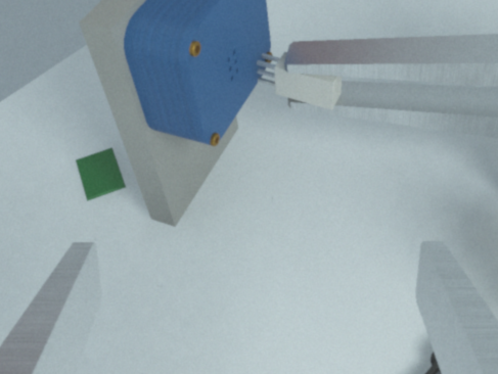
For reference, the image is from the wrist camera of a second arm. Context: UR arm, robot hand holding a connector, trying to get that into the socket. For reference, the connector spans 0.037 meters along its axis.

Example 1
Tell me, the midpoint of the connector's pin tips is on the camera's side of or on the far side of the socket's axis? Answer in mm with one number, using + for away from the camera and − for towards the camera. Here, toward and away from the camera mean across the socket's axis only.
25.9
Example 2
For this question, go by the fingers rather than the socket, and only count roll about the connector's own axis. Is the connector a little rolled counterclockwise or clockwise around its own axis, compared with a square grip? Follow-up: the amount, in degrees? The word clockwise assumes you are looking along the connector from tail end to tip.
0 degrees
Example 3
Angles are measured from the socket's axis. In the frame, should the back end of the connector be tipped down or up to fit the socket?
up
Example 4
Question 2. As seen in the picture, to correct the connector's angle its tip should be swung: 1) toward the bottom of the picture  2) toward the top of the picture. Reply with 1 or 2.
1
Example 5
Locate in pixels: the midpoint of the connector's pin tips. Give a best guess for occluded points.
(260, 67)
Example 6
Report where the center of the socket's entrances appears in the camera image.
(233, 65)
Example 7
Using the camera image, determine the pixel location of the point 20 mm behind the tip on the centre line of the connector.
(301, 78)
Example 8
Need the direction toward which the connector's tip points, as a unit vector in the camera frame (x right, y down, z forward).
[-0.92, -0.29, 0.27]
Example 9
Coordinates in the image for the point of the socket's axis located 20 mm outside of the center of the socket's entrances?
(277, 75)
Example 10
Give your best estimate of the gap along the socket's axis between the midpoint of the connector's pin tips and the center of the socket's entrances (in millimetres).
1.5
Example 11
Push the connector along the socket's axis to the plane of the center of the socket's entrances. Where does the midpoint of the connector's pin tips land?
(257, 66)
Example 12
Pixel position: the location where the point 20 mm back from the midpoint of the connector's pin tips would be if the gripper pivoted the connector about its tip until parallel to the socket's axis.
(301, 76)
